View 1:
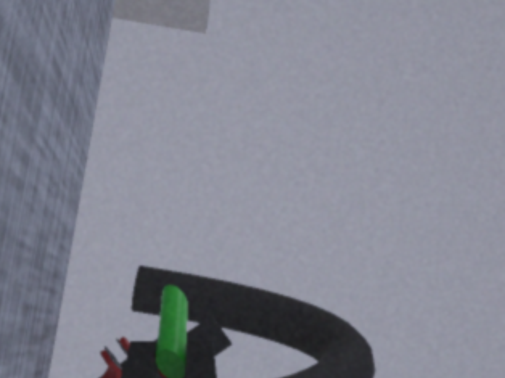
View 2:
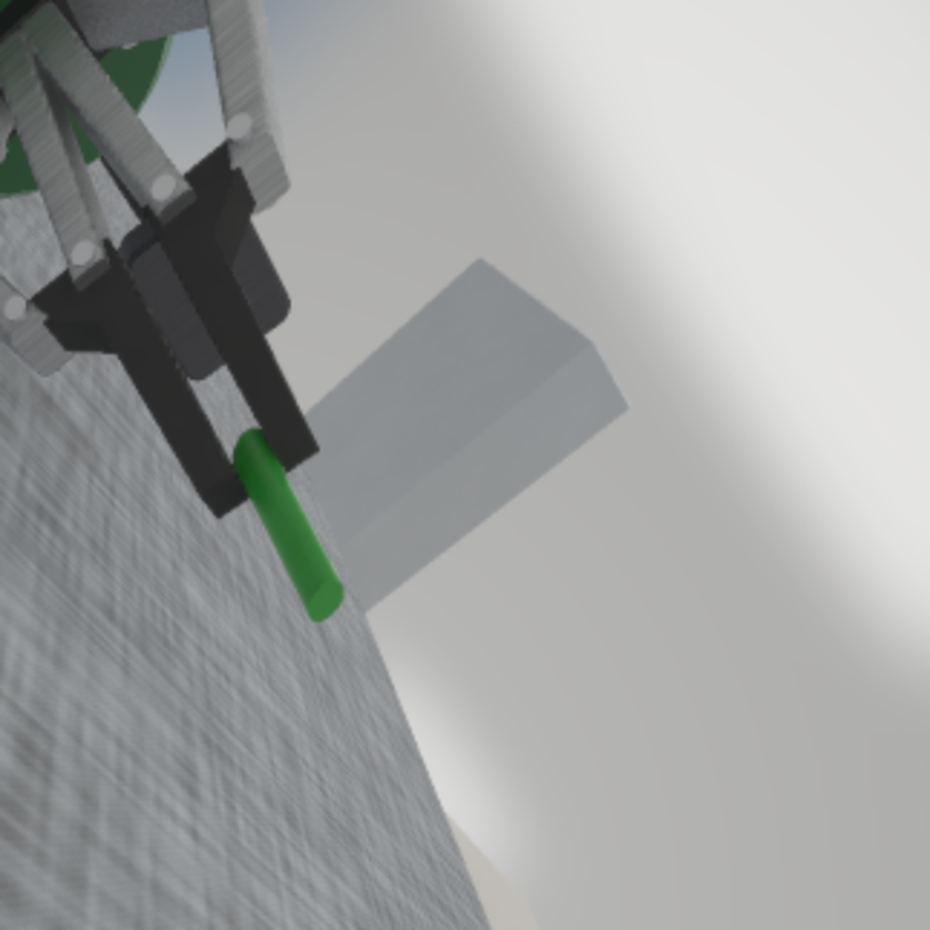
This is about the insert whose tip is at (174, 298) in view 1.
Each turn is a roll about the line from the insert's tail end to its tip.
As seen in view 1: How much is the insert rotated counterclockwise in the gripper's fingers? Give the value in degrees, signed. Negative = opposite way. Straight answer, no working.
30
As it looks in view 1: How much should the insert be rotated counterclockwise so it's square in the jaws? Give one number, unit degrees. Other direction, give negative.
-30
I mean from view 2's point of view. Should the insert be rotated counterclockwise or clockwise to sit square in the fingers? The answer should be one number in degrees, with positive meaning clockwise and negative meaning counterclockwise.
-30
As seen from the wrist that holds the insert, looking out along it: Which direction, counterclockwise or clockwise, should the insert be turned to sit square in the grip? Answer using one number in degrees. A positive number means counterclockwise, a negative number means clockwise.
-30
